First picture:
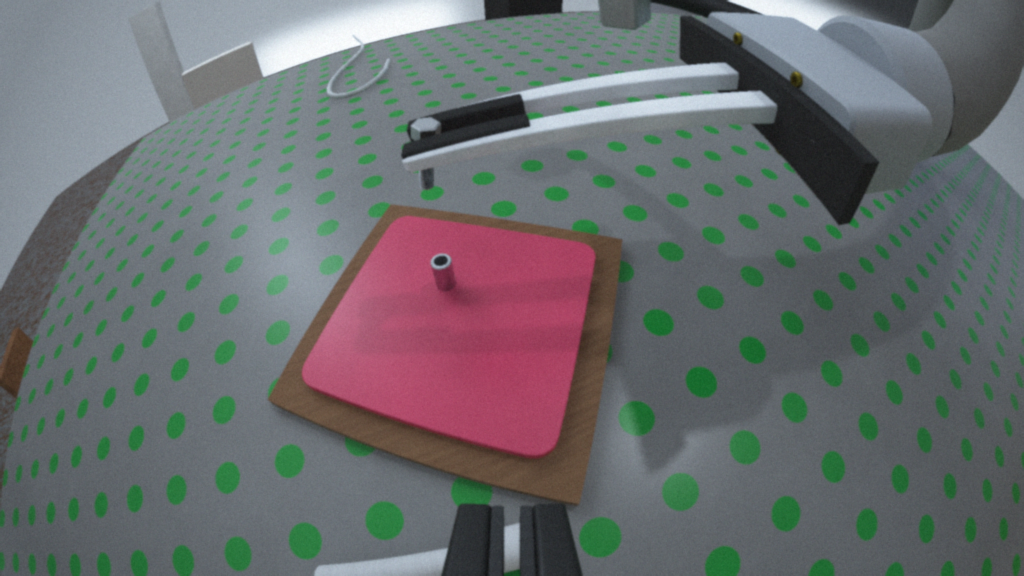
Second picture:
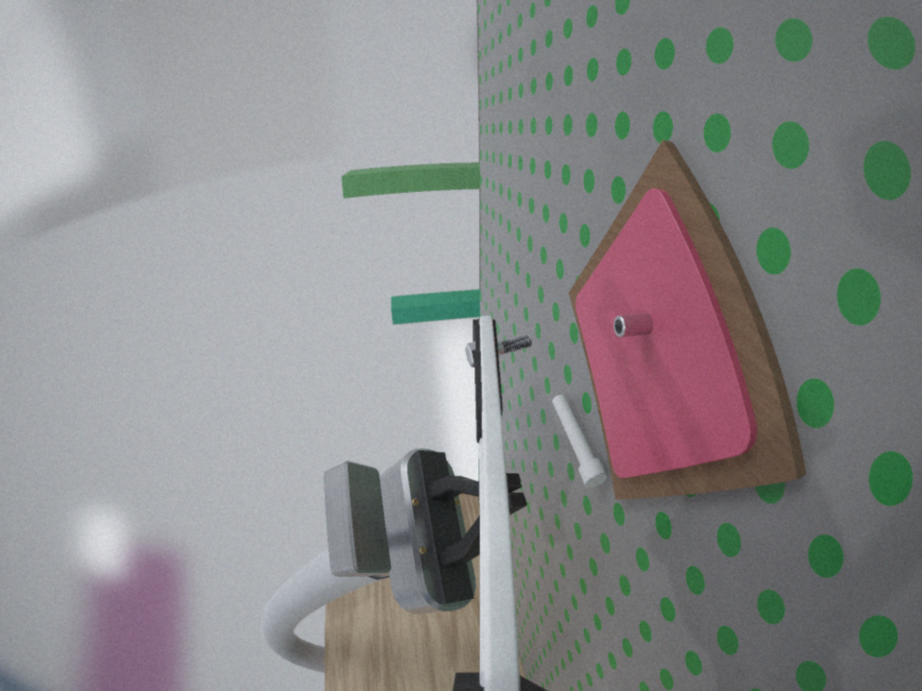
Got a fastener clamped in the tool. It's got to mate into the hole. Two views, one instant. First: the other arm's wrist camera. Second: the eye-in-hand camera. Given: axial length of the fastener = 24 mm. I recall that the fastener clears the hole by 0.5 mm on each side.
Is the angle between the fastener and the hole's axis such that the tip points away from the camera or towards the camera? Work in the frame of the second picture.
away
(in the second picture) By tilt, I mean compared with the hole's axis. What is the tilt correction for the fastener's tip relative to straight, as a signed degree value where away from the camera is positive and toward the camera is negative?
-5°
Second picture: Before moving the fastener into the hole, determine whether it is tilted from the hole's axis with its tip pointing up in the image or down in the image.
up
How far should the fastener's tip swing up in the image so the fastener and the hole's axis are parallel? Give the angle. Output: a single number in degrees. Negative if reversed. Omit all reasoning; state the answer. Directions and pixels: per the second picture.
-8
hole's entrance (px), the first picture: (440, 260)
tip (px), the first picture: (426, 185)
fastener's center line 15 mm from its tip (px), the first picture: (426, 147)
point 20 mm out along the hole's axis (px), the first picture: (432, 223)
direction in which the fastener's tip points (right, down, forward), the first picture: [-0.12, 0.62, 0.78]
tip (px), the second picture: (529, 340)
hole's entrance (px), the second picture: (618, 326)
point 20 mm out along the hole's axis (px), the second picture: (573, 330)
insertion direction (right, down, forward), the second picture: [0.99, -0.09, 0.13]
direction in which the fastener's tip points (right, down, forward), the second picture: [0.95, -0.23, 0.21]
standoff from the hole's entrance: 38 mm
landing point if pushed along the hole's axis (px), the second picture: (618, 332)
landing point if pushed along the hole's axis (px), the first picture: (444, 263)
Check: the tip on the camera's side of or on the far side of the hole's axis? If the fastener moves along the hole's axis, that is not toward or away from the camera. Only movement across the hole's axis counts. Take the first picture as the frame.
camera's side
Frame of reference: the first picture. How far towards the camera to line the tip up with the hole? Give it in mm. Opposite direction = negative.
-2
